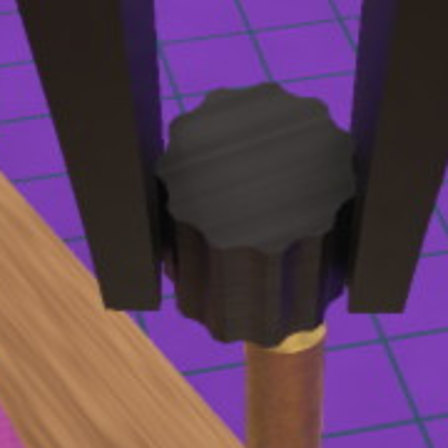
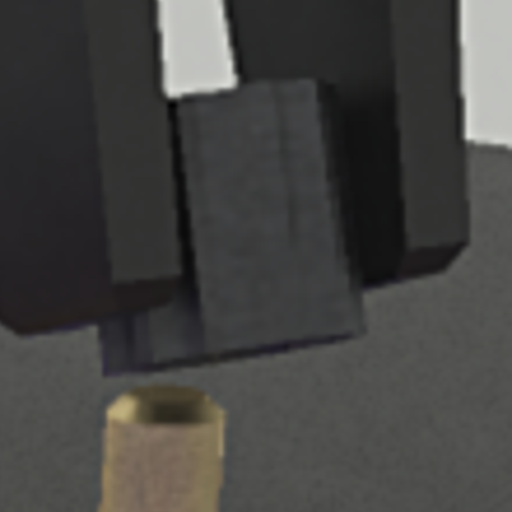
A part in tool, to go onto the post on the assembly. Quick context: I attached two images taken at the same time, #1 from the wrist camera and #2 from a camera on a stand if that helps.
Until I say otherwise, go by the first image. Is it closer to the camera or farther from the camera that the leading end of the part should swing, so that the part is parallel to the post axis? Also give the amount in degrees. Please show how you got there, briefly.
If it were straight, the part would be seen about 50° from end-on
It's seen about 31° from end-on
Its rear end leans 50 - 31 = 19° closer to the camera, so its leading end points farther from the camera
Answer: 19 degrees closer

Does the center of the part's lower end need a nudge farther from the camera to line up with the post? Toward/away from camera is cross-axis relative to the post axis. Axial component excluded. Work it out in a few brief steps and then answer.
The first image: leading end at [256, 267], post at [285, 313]
The second image: leading end at [232, 355], post at [167, 393]
Let g be the gap along the axis, d the offset away from the first image's camera, and s the offset to the right in the first image
s ≈ -3.0 mm
In the first image it looks 4.6 mm out along the axis: 0.75 g + 0.66 d + 0.01 s = 4.6
In the second image it looks 2.8 mm out along the axis: 0.97 g - 0.19 d - 0.12 s = 2.8
Solving: g = 3.2 mm, d = 3.4 mm
Answer: no

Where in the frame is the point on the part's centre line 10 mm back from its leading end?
[257, 213]

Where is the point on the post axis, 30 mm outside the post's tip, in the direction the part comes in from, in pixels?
[289, 54]

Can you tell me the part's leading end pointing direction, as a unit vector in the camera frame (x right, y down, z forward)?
[0.00, 0.36, 0.93]

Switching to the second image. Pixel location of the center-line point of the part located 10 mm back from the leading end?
[215, 216]

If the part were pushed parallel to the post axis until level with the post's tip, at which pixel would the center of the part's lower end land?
[229, 399]

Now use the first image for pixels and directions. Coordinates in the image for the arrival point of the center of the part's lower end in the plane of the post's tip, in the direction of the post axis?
[256, 291]

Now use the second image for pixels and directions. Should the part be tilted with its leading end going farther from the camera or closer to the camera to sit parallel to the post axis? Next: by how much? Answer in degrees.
15 degrees farther
